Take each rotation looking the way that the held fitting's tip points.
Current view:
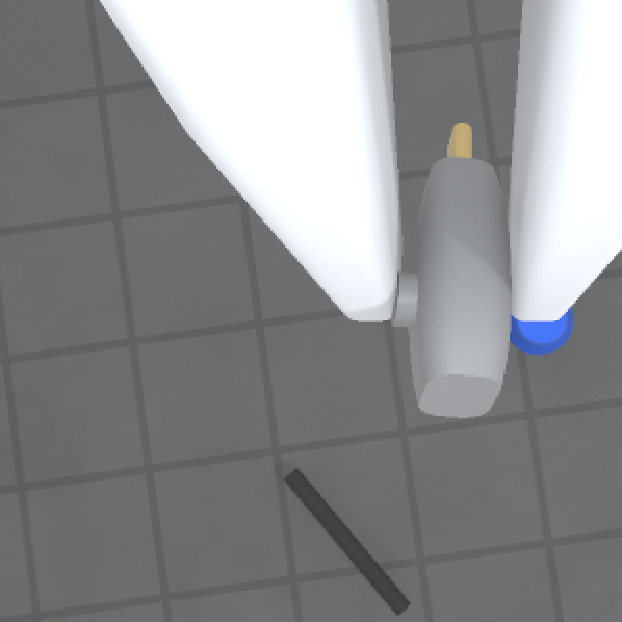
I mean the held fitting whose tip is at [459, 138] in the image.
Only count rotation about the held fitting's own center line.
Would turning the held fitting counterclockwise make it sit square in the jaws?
Yes
